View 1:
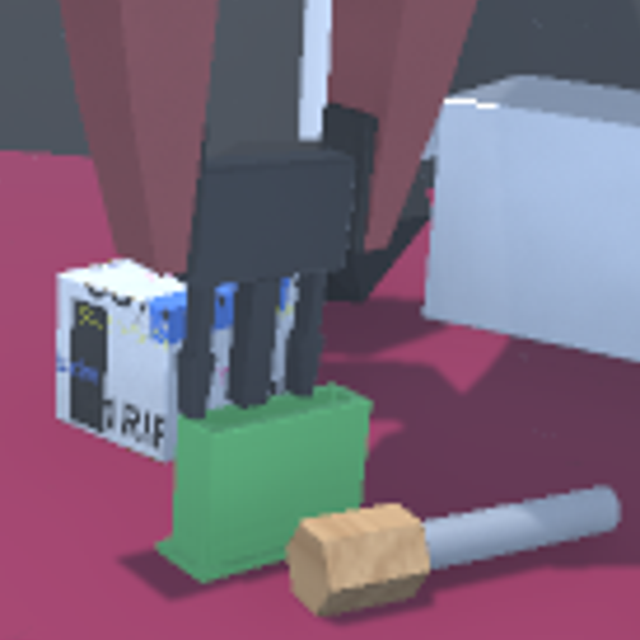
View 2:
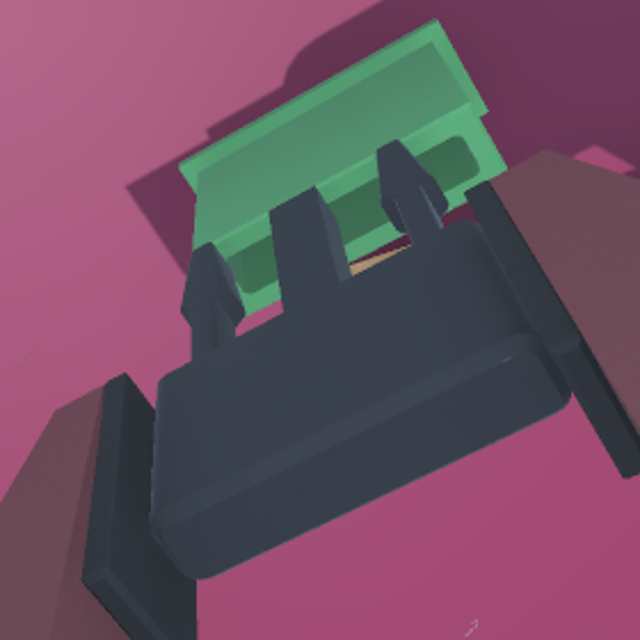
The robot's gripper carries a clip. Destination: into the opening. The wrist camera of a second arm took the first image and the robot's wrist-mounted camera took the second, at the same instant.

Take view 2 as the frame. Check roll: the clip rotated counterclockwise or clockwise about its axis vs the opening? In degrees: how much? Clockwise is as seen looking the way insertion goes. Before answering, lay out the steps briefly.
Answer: Across its leading end, its midline runs from [200, 269] to [408, 155]
Matched to the opening, that would run from [200, 269] to [408, 155]
So it's rolled about 0°
=> 0°
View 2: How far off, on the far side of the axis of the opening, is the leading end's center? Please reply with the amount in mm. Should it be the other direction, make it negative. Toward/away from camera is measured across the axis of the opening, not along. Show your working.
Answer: View 2: leading end at [302, 213], opening at [350, 217]
View 1: leading end at [246, 402], opening at [277, 407]
Let g be the gap along the axis, d the offset away from view 2's camera, and s the offset to the right in view 2
s ≈ -5.3 mm
In view 2 it looks -1.7 mm out along the axis: 0.43 g + 0.9 d + 0.04 s = -1.7
In view 1 it looks 0.3 mm out along the axis: 0.94 g - 0.33 d + 0.12 s = 0.3
Solving: g = 0.4 mm, d = -1.8 mm
=> -1.8
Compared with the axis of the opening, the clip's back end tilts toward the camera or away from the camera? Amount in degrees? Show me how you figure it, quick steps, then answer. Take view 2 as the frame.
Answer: If it were straight, the clip would be seen about 25° from end-on
It's seen about 27° from end-on
Its back end leans 27 - 25 = 2° away from the camera, so its leading end points toward the camera
=> away, 2°
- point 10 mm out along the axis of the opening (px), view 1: [281, 354]
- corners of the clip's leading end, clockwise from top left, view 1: [175, 409], [296, 386], [313, 396], [192, 420]
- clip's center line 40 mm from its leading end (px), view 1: [268, 185]
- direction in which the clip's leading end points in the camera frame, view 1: [-0.06, 0.93, 0.35]
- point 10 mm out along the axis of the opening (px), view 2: [359, 256]
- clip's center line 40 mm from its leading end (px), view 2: [348, 432]
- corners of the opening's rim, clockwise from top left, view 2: [222, 260], [460, 132], [483, 172], [246, 296]
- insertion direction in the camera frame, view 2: [0.03, -0.35, 0.94]
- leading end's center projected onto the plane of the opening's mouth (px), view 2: [301, 211]
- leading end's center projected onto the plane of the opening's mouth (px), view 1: [246, 405]
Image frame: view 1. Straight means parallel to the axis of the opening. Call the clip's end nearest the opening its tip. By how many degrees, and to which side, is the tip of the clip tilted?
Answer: 2° to the left
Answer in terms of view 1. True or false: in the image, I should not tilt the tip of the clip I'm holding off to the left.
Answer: True
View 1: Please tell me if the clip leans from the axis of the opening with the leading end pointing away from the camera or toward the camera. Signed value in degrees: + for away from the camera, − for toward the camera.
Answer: 1
